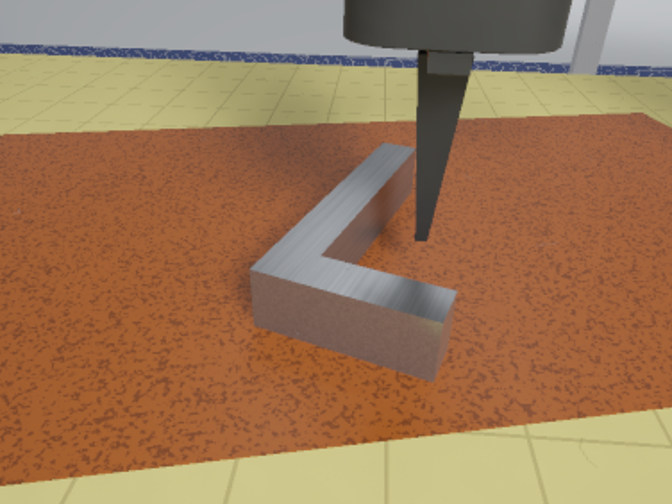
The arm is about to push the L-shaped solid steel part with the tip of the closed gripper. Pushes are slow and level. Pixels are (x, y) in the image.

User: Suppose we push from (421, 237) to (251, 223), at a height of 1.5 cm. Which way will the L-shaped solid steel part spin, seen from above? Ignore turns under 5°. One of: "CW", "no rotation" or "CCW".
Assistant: CCW
